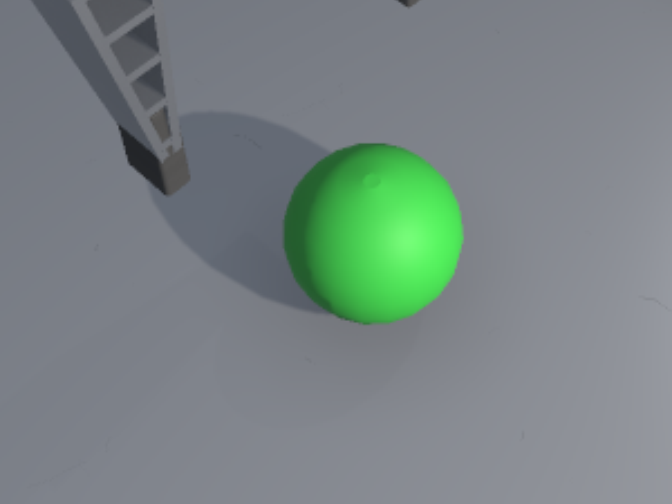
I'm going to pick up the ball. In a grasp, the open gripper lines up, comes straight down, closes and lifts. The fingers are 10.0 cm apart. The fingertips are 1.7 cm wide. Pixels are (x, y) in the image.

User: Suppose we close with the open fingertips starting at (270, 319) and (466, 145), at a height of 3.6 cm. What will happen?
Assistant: It's held firmly, and lifts cleanly.
